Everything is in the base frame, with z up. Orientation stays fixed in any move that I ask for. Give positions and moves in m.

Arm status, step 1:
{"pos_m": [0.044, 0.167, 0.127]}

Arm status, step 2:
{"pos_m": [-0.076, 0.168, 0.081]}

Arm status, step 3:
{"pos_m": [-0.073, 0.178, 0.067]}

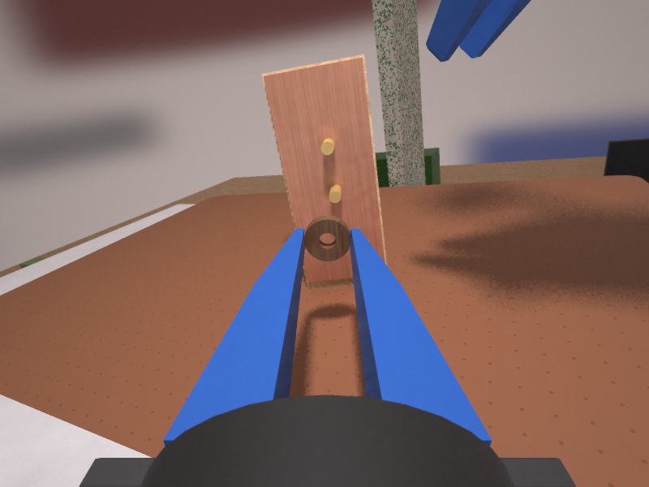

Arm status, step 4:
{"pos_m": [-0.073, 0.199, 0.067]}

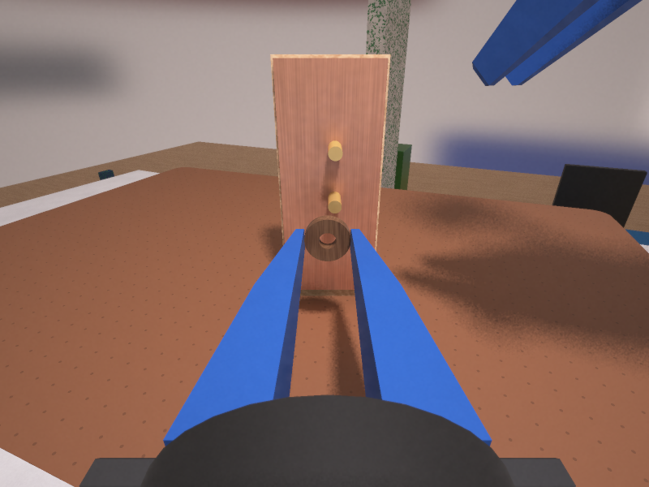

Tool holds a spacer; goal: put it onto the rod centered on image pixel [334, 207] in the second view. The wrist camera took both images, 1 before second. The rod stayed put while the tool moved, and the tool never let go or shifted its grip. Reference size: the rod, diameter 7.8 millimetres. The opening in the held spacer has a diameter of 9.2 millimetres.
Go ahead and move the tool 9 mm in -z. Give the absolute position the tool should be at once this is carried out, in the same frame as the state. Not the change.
[-0.073, 0.199, 0.058]
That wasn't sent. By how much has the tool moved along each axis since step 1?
[-0.117, 0.032, -0.060]
